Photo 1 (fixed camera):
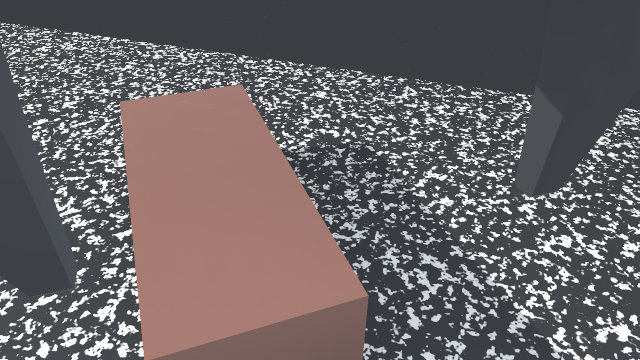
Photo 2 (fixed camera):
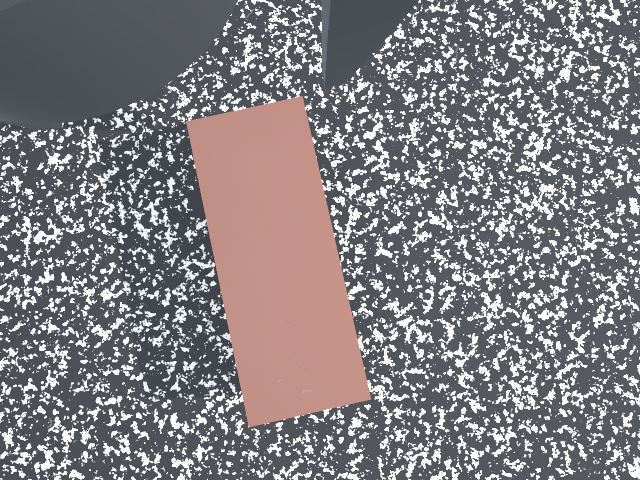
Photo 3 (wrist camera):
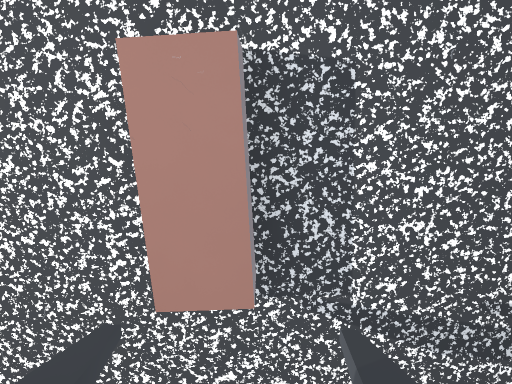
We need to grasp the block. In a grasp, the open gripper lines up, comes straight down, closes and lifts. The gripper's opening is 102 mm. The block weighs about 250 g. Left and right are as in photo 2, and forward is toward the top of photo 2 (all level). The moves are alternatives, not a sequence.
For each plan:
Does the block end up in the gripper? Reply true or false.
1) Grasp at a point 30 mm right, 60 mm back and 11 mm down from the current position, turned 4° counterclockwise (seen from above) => false
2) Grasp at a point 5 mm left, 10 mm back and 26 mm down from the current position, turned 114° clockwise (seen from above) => false
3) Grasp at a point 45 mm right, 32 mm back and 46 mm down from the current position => true
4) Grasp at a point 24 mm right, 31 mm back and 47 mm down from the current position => true
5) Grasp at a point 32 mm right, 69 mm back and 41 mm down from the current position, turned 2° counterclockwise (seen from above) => true
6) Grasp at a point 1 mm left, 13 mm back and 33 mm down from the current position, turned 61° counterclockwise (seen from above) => false
